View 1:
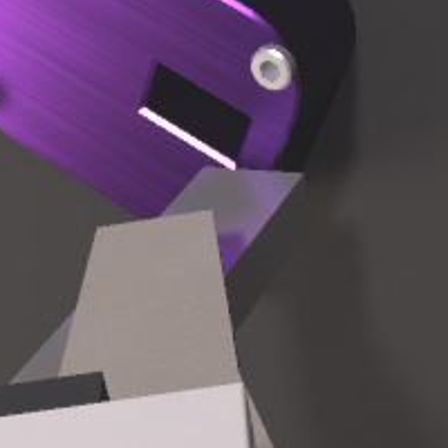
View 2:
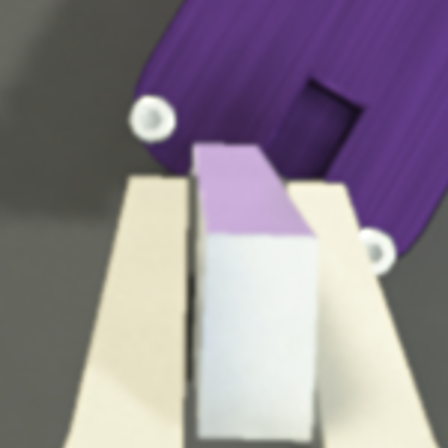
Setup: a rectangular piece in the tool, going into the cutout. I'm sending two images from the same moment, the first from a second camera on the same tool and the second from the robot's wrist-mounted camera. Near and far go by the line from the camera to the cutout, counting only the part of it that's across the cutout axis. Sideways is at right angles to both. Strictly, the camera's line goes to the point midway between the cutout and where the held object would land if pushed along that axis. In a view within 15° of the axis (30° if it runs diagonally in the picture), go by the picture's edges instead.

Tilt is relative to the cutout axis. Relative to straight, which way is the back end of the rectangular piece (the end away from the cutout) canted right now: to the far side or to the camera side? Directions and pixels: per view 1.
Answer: Camera side

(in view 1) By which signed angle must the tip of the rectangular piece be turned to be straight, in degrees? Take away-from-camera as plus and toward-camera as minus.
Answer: -6°

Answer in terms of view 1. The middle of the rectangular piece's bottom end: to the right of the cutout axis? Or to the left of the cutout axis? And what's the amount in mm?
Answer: right, 15.8 mm

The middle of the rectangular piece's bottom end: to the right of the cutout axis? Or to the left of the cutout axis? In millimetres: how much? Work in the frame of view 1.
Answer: right, 15.8 mm

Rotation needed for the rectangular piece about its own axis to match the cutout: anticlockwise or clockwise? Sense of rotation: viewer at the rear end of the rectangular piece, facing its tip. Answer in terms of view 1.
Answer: clockwise

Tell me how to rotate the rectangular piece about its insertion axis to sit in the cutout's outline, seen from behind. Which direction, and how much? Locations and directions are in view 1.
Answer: Clockwise, 29 degrees

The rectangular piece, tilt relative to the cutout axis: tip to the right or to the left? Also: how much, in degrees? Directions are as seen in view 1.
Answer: left, 2 degrees

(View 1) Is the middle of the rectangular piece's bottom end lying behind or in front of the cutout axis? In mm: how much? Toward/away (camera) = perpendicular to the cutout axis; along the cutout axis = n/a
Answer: behind, 1.7 mm

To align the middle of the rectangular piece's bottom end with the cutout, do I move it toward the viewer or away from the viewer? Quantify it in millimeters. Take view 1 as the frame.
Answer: toward, 1.7 mm
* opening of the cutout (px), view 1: (194, 114)
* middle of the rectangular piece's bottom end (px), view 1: (257, 196)
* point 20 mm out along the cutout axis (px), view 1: (123, 182)
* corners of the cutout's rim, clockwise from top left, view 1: (155, 63), (249, 119), (232, 165), (142, 110)
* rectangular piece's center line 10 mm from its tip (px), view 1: (230, 229)
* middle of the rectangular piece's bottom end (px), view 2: (223, 201)
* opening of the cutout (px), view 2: (309, 141)
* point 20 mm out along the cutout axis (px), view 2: (320, 140)
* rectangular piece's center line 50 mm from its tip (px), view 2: (243, 280)
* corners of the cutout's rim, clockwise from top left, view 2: (311, 75), (366, 108), (308, 207), (253, 173)
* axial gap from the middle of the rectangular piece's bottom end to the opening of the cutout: 1.3 mm
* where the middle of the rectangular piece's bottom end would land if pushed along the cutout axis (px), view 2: (223, 201)
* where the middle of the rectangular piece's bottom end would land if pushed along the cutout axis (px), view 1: (261, 192)
